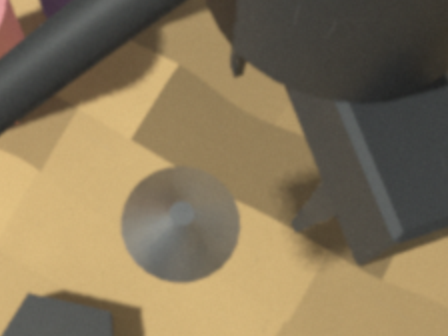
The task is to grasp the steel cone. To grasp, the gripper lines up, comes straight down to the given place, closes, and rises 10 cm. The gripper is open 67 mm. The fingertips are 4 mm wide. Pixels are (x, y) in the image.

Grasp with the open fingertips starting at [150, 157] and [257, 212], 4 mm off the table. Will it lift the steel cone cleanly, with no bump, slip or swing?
No.
